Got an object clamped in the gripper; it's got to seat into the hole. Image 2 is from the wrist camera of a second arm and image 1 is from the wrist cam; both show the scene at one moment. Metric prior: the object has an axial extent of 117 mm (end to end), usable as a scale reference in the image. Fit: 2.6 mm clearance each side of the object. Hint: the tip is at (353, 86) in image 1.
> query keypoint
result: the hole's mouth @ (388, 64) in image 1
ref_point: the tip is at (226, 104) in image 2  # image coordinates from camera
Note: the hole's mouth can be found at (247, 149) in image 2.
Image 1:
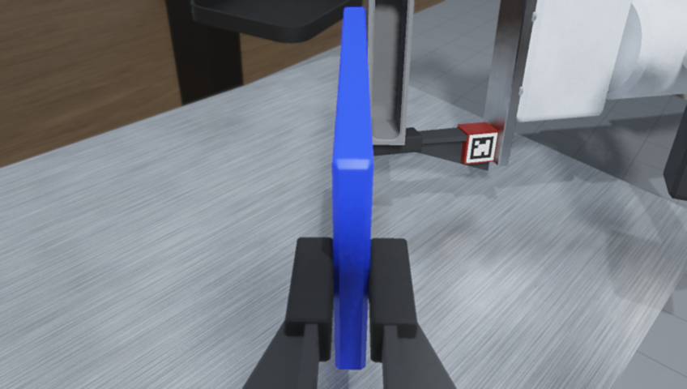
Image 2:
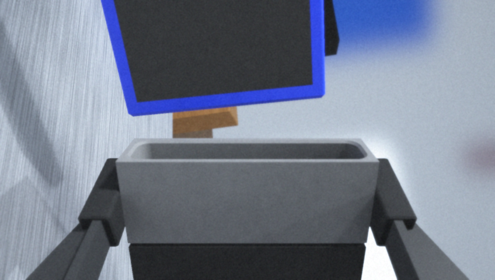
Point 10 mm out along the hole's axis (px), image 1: (389, 70)
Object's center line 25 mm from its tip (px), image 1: (353, 111)
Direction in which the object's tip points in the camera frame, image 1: [0.02, -0.57, 0.82]
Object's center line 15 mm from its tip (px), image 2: (220, 60)
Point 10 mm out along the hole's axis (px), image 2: (247, 118)
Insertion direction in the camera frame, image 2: [0.00, 0.93, 0.37]
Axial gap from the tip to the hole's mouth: 10 mm
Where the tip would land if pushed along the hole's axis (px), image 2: (227, 132)
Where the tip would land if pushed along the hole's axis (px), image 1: (353, 80)
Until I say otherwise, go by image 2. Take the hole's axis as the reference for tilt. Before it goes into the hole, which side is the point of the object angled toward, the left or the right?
It's angled toward the right.
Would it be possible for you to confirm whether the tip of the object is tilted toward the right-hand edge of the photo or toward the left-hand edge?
It is tilted toward the right-hand edge.
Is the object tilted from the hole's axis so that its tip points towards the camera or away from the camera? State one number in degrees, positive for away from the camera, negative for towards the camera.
0
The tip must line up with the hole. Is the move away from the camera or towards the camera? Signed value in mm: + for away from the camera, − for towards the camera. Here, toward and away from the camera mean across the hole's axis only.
-15
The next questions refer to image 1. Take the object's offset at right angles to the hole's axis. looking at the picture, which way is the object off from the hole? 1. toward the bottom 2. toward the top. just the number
1
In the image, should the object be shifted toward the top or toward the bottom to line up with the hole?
Toward the top
